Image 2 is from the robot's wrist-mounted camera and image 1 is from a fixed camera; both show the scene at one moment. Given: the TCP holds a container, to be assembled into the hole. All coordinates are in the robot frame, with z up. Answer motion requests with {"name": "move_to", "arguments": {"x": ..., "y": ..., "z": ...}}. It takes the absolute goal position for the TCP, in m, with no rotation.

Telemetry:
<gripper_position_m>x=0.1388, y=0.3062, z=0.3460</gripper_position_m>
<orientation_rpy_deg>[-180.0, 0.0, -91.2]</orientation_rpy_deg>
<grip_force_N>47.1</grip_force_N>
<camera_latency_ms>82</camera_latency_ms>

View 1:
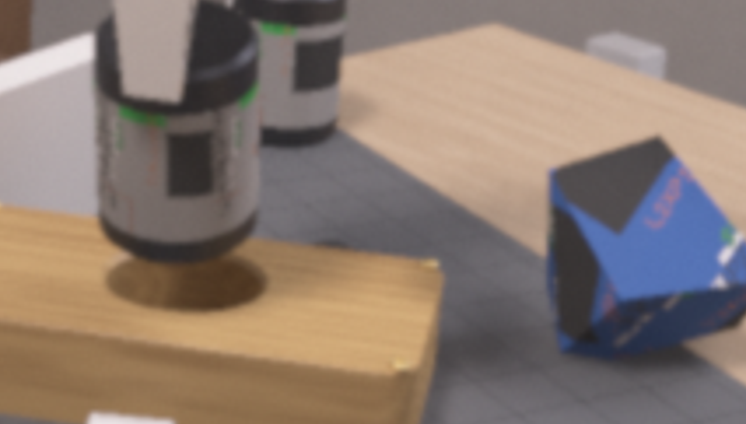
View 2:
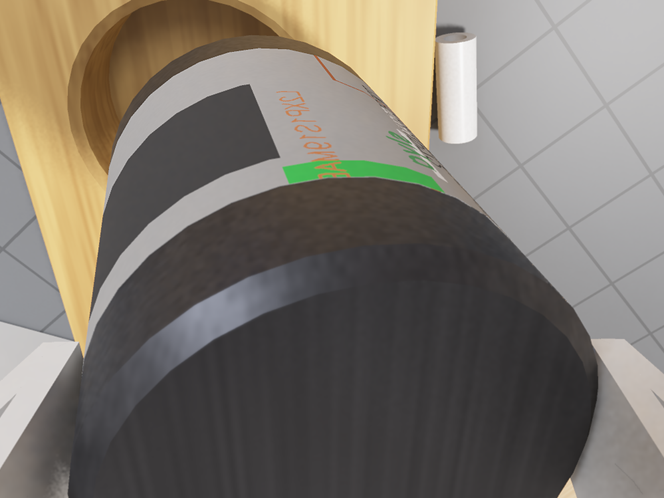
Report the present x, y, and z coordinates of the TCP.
x=0.1388, y=0.3062, z=0.3460

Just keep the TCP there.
{"name": "move_to", "arguments": {"x": 0.1388, "y": 0.3062, "z": 0.3460}}
